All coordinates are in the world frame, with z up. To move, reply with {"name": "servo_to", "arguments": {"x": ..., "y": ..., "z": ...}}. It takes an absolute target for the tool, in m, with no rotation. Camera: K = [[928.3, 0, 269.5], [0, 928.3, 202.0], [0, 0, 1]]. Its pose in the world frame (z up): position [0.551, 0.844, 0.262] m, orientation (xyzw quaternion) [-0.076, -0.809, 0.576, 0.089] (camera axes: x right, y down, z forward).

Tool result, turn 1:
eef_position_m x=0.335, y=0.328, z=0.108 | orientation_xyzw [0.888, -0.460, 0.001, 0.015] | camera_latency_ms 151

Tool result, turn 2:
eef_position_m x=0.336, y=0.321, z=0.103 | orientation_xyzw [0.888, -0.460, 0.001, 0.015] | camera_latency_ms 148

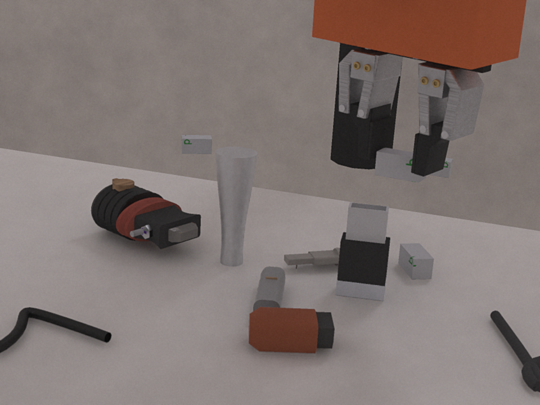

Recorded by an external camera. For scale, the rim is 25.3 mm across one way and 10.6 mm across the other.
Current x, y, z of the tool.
x=0.336, y=0.321, z=0.103

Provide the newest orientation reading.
[0.888, -0.460, 0.001, 0.015]

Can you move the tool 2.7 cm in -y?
{"name": "servo_to", "arguments": {"x": 0.336, "y": 0.294, "z": 0.103}}
